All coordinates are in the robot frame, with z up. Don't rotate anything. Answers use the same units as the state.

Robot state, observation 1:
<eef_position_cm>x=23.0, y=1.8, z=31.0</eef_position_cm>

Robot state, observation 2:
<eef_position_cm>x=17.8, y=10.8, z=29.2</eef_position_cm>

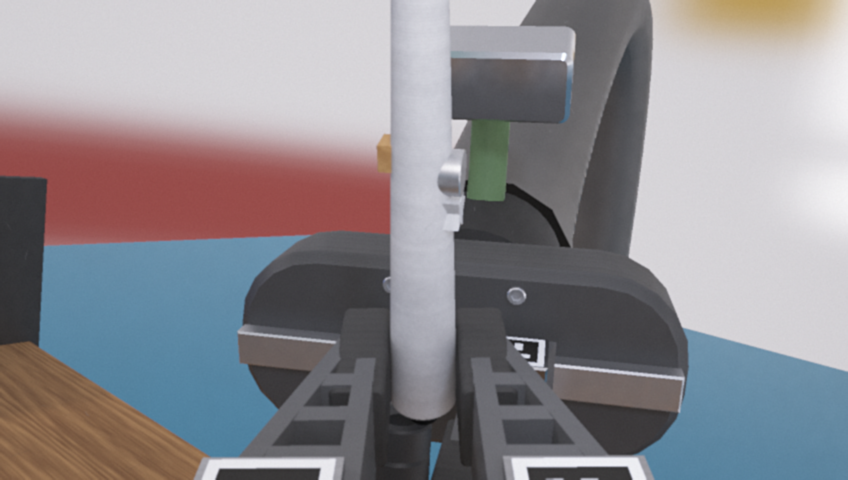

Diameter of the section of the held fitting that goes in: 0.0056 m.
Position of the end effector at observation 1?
x=23.0, y=1.8, z=31.0
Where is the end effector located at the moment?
x=17.8, y=10.8, z=29.2
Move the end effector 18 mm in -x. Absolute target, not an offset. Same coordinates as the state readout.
x=16.0, y=10.8, z=29.2
